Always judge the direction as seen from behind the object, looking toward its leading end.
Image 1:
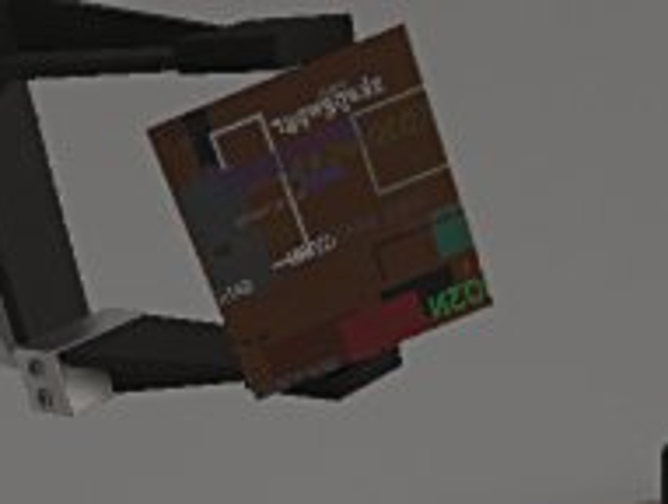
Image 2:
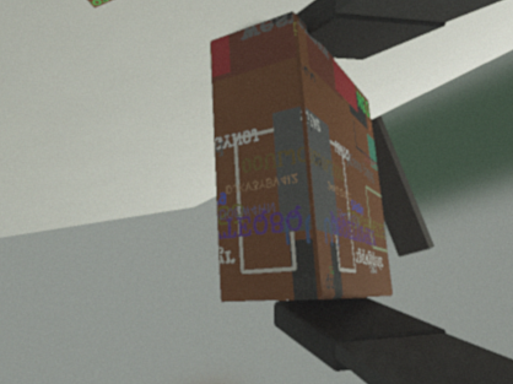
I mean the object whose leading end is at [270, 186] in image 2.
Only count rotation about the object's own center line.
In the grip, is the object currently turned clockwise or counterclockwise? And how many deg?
Clockwise, 11°
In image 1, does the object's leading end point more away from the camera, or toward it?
Toward
